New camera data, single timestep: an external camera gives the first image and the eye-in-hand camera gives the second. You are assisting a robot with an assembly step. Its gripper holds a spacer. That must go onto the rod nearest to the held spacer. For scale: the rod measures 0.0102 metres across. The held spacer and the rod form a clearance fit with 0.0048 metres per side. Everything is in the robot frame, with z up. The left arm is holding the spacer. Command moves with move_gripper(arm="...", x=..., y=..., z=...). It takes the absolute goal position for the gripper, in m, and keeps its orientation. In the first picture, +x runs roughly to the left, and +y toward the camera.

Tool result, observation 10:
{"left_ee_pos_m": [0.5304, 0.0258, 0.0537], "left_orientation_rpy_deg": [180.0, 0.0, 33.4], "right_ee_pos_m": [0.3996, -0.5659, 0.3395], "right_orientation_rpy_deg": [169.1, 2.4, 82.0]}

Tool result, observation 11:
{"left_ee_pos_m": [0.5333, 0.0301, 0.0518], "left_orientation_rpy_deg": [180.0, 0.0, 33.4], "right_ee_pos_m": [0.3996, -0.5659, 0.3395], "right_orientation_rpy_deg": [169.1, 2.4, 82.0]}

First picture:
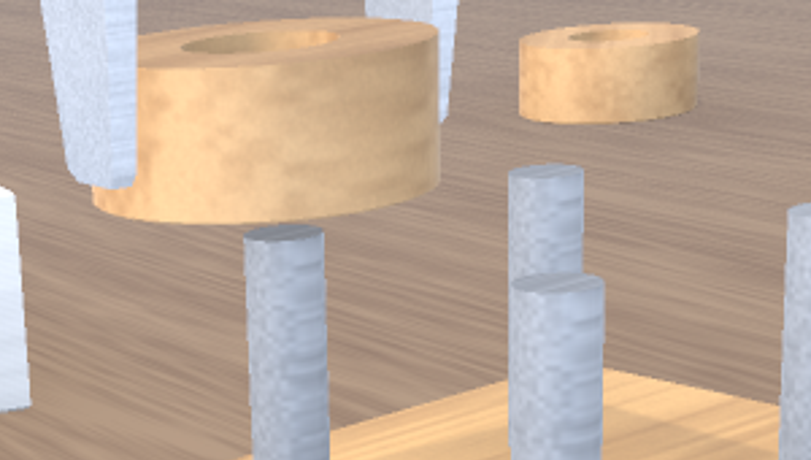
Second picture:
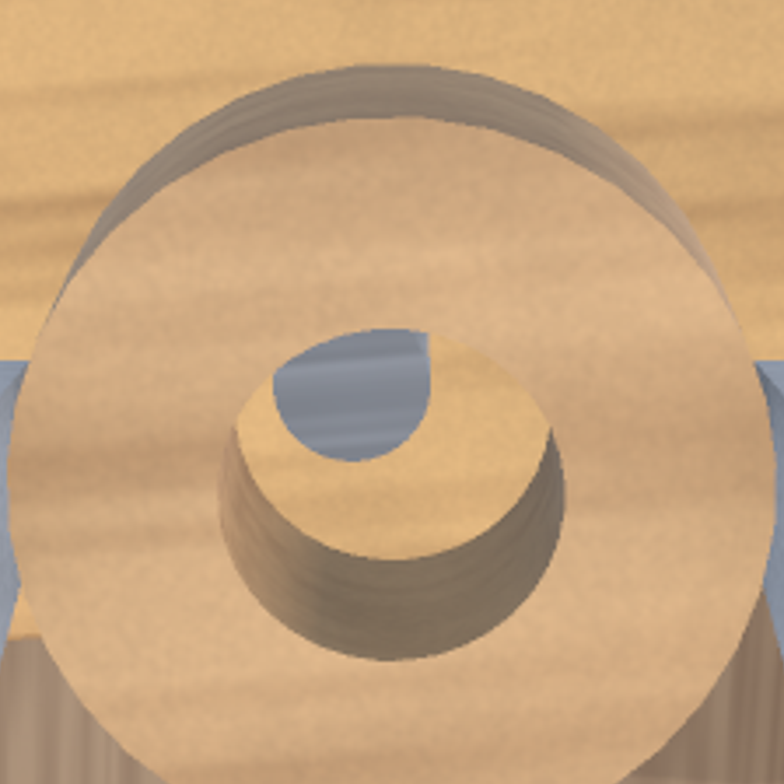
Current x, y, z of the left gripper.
[0.5333, 0.0301, 0.0518]
